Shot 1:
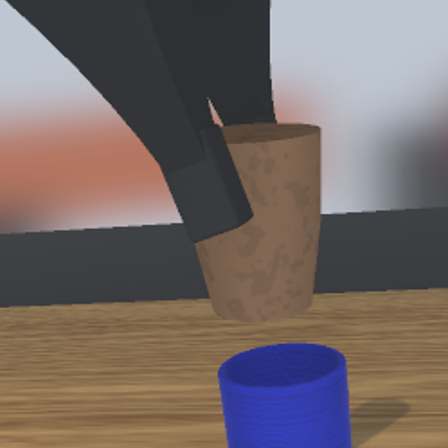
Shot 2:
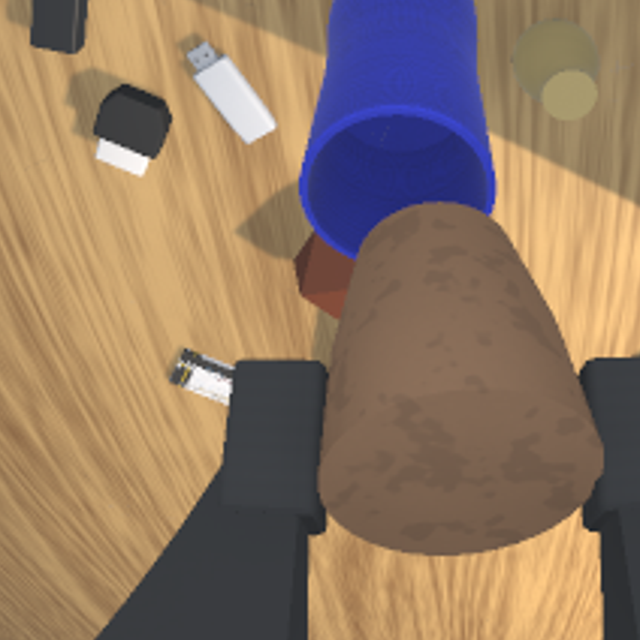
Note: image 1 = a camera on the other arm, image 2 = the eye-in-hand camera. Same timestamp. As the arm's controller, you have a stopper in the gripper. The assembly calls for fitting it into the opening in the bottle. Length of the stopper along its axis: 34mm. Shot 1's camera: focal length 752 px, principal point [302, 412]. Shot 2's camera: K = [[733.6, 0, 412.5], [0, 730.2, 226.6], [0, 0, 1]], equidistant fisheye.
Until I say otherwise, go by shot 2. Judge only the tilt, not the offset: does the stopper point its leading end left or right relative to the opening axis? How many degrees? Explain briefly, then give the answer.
Leading end at [435, 269]
30 mm back along its center line: [458, 450]
If it were straight, that would be at [442, 458]
The difference has a component of 16.0 px right
At about 9.92 px/mm, that's 16.0 / 9.92 = 1.6 mm
Its rear end leans asin(1.6 / 30) = 3° that way, so its leading end points left
Answer: 3 degrees left
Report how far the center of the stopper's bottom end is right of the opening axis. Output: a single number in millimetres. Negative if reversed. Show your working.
Leading end at [435, 269], opening at [397, 194]
Gap along the axis ≈ 15.5 mm
Pushed straight in, it lands at [433, 201]
Its miss has a component of 35.6 px right
Scale that way ≈ 6.81 px/mm
Offset = 35.6 / 6.81 = 5.2 mm
Answer: 5.2
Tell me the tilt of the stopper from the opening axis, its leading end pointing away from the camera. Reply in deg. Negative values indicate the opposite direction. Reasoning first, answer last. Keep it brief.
Leading end at [435, 269]
30 mm back along its center line: [458, 450]
If it were straight, that would be at [442, 458]
The difference has a component of 7.4 px towards the camera
At about 5.64 px/mm, that's 7.4 / 5.64 = 1.3 mm
Its rear end leans asin(1.3 / 30) = 2° that way, so its leading end points away from the camera
Answer: 2
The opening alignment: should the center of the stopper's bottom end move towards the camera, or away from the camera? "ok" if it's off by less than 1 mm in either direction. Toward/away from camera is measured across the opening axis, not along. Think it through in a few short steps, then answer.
Shot 2: leading end at [435, 269], opening at [397, 194]
Shot 1: leading end at [262, 304], opening at [281, 363]
Let g be the gap along the axis, d the offset away from shot 2's camera, and s the offset to the right in shot 2
s ≈ 5.2 mm
In shot 2 it looks 9.7 mm out along the axis: 0.56 g + 0.83 d - 0.04 s = 9.7
In shot 1 it looks 12.9 mm out along the axis: 0.94 g + 0.09 d - 0.33 s = 12.9
Solving: g = 15.4 mm, d = 1.5 mm
Answer: Towards
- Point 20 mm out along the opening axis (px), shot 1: [272, 276]
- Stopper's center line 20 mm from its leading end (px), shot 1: [254, 208]
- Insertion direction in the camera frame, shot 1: [0.09, 0.91, 0.41]
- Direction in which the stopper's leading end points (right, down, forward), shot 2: [-0.05, -0.56, 0.82]
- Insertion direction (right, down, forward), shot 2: [0.00, -0.60, 0.80]
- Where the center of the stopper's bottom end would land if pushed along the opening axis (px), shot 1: [270, 372]
